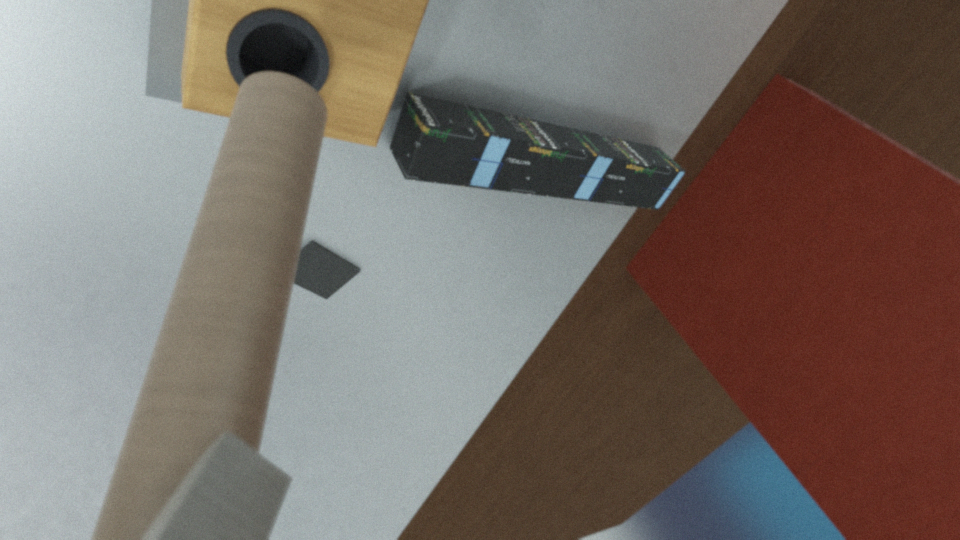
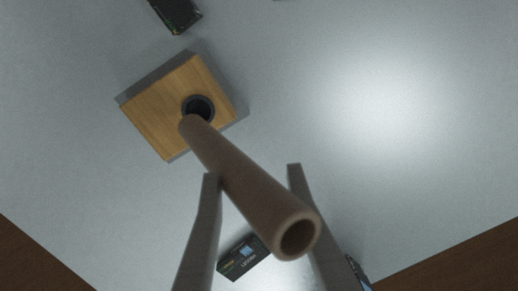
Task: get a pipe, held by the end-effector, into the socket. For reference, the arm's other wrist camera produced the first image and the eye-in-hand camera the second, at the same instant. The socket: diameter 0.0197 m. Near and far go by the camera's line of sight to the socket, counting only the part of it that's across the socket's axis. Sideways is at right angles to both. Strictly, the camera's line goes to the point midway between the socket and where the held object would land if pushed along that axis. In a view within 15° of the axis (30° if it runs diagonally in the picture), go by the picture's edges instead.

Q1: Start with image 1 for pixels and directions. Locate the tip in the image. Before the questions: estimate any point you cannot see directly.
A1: [284, 106]
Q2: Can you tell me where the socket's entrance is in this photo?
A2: [280, 62]
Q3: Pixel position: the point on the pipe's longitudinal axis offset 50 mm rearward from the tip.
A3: [230, 310]
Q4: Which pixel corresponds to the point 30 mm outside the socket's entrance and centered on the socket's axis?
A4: [298, 119]
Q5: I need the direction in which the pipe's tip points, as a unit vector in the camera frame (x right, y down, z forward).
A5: [0.00, -0.88, 0.48]
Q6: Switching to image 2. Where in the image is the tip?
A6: [191, 127]
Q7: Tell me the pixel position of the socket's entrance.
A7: [198, 111]
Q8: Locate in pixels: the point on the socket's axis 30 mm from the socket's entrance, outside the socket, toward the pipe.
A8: [190, 123]
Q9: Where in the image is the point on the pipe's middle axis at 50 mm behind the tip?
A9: [217, 154]
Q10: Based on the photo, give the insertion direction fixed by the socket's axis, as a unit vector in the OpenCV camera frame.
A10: [-0.04, -0.38, 0.93]
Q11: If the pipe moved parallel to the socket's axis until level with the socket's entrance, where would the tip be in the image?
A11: [198, 115]
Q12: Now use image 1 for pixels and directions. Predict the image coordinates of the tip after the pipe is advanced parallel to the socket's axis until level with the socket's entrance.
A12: [268, 52]
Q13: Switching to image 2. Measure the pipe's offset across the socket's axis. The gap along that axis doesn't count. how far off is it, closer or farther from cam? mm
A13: farther, 2.8 mm
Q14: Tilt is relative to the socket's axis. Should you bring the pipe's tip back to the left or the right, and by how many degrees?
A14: The right, 21°
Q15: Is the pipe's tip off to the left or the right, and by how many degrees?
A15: The left, 21°
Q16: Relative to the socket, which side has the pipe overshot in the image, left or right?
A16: Right
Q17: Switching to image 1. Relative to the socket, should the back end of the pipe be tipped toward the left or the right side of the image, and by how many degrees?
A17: Toward the right side, 22 degrees
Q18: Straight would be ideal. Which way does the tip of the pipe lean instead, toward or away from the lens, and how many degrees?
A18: Toward the lens, 14°
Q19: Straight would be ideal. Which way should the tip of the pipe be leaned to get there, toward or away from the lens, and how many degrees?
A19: Away from the lens, 14°
